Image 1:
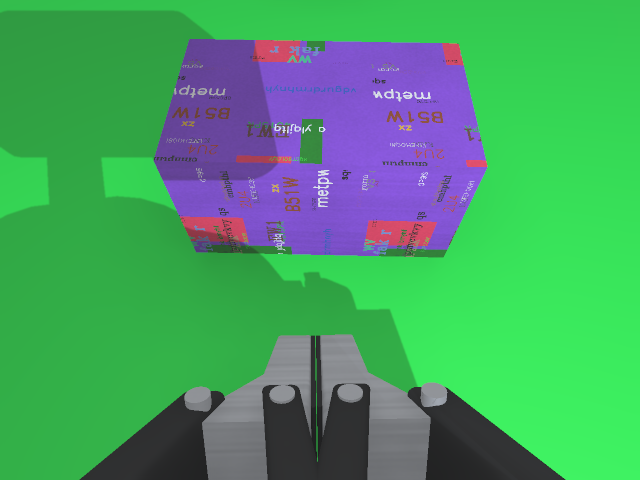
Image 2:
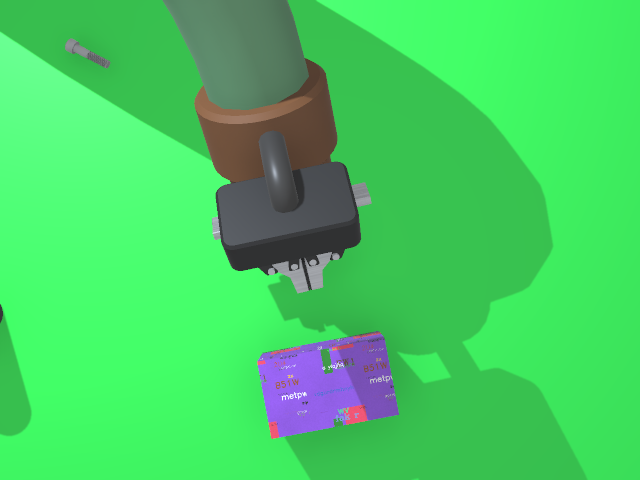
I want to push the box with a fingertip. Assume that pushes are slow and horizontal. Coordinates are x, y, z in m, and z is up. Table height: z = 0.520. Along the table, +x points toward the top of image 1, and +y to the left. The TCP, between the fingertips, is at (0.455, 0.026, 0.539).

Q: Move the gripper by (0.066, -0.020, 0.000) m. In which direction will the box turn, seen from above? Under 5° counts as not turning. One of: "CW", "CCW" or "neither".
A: CCW
